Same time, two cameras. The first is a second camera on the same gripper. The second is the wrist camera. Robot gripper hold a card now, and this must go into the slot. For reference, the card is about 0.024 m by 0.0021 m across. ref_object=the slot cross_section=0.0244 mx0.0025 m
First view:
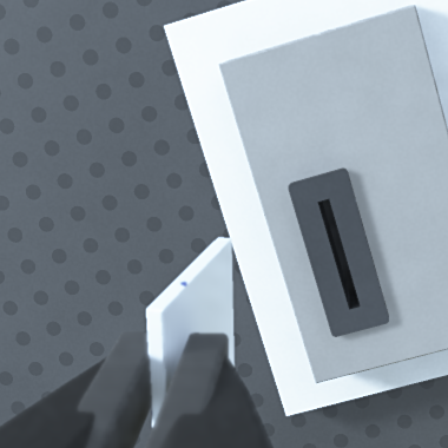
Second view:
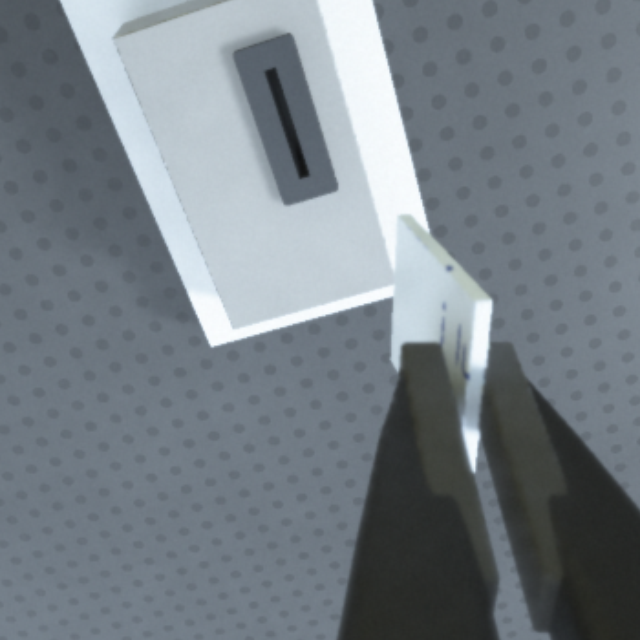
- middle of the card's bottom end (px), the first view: [227, 312]
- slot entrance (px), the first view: [339, 254]
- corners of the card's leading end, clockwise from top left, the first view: [218, 237], [231, 237], [235, 383], [222, 382]
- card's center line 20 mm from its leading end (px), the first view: [187, 362]
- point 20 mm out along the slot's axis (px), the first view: [337, 278]
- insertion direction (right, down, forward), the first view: [0.06, -0.25, 0.97]
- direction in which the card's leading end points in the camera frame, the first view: [0.22, -0.32, 0.92]
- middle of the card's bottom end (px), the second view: [399, 289]
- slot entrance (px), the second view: [288, 125]
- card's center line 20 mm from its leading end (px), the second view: [442, 347]
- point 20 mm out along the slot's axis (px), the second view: [288, 156]
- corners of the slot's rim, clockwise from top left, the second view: [264, 70], [275, 67], [310, 176], [299, 179]
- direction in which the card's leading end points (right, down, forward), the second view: [-0.19, -0.47, 0.86]
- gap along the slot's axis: 65 mm
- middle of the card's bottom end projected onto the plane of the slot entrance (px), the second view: [364, 149]
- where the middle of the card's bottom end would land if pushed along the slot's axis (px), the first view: [261, 227]
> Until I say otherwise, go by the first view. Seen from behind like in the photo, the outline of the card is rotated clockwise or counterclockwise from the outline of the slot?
clockwise
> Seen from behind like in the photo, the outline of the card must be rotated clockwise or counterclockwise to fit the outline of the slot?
counterclockwise
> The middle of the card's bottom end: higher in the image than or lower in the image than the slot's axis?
higher
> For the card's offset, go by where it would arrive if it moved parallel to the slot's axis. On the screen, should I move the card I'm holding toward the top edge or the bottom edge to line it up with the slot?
bottom
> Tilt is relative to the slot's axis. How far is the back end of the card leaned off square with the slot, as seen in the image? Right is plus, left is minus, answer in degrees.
-9°
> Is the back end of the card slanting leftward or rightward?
It slants leftward.
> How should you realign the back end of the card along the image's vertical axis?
Tilt it up
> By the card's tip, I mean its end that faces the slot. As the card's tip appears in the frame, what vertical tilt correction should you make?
Tip tilted down
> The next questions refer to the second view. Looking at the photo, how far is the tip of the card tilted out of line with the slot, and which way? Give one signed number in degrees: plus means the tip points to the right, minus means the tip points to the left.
-10°
